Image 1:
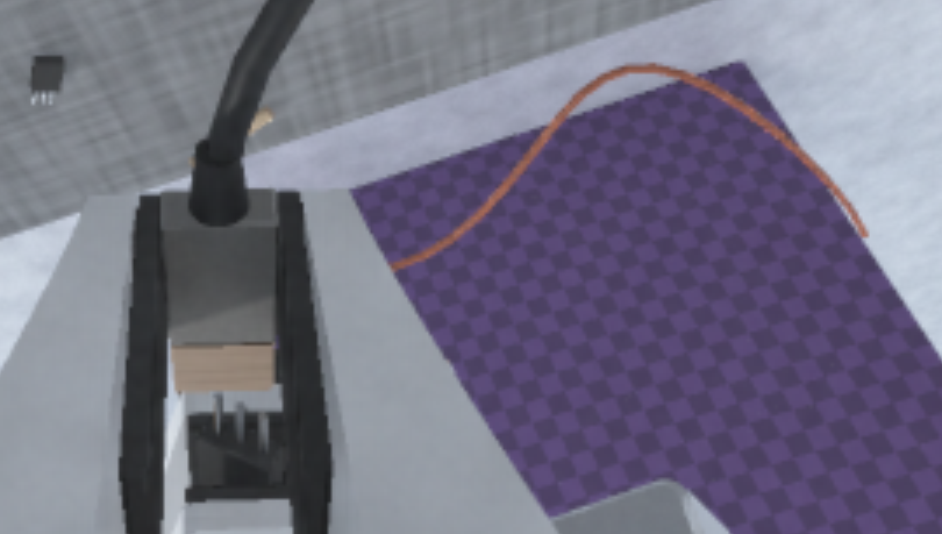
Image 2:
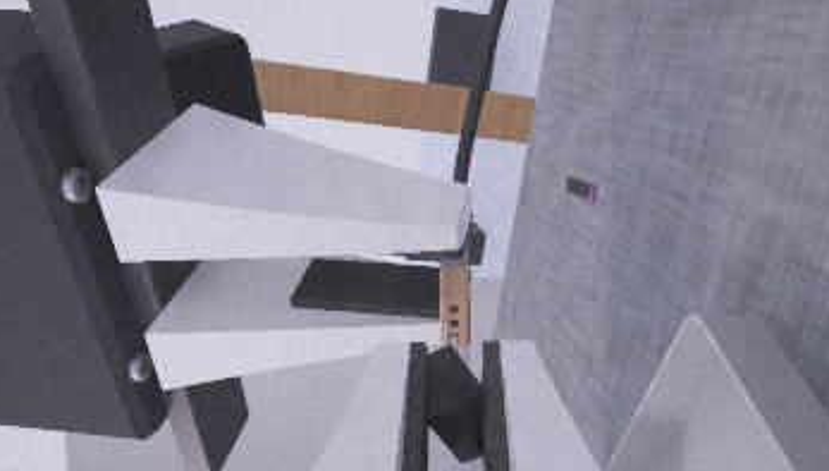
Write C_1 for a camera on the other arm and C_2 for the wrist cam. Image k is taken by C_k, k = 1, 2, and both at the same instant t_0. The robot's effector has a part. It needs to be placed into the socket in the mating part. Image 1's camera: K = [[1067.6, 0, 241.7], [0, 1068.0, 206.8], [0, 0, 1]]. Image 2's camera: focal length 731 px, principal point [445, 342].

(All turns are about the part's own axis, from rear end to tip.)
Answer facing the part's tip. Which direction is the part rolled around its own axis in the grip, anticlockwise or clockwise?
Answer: Clockwise
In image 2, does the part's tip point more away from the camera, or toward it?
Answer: Away
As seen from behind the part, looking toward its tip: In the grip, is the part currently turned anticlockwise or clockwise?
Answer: Anticlockwise
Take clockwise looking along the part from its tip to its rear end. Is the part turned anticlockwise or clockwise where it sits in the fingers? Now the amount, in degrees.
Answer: Clockwise, 30 degrees
